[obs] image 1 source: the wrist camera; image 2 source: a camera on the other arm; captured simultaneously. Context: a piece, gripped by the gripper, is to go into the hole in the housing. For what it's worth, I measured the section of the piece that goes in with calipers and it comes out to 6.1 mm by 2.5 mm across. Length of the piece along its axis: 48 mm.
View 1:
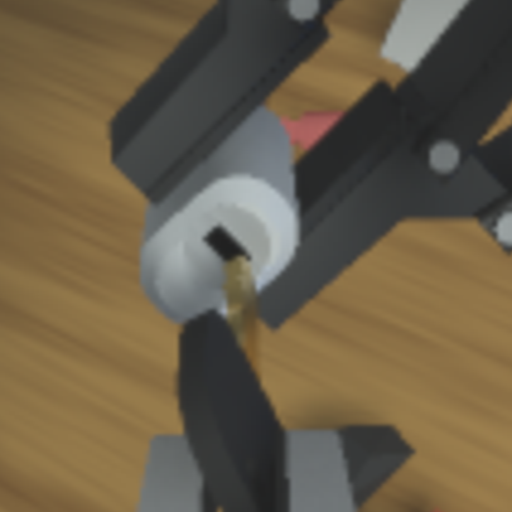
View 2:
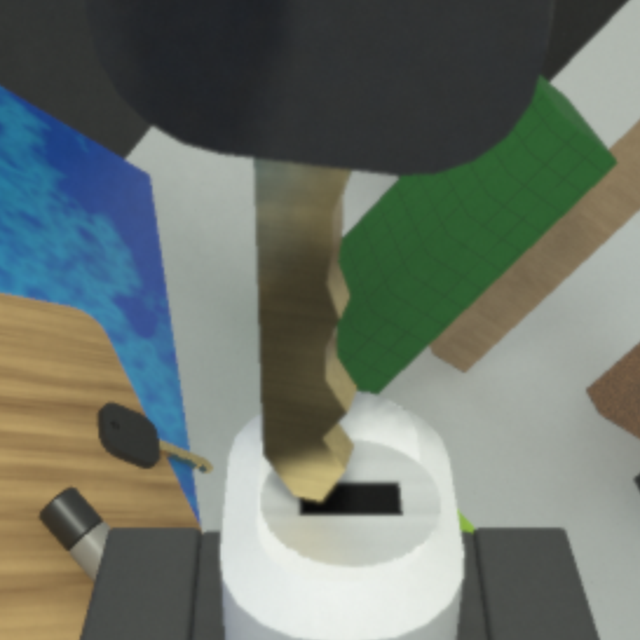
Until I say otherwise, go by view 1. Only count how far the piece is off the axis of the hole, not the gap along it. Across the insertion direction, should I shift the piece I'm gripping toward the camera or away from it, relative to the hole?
I should shift it toward the camera.

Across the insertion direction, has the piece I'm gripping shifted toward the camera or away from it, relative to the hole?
It has shifted away from the camera.

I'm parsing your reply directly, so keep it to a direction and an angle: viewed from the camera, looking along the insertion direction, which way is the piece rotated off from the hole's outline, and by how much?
clockwise 15°

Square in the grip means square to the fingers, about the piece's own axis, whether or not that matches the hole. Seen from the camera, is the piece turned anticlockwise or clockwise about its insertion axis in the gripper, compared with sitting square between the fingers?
Anticlockwise

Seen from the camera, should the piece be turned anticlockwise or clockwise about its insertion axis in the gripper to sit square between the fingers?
Clockwise
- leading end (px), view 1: (239, 265)
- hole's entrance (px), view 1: (227, 247)
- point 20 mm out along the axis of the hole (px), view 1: (226, 332)
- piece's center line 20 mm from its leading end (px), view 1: (239, 352)
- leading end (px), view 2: (312, 485)
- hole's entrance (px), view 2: (350, 499)
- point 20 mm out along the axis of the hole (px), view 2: (356, 240)
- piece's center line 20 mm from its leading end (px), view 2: (313, 221)
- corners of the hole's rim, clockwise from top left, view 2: (299, 482), (399, 482), (403, 516), (298, 516)
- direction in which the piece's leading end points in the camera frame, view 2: [0.00, 0.85, 0.53]
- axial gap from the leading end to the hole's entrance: 1.2 mm
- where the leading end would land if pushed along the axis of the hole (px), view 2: (312, 498)
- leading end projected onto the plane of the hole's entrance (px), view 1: (239, 260)
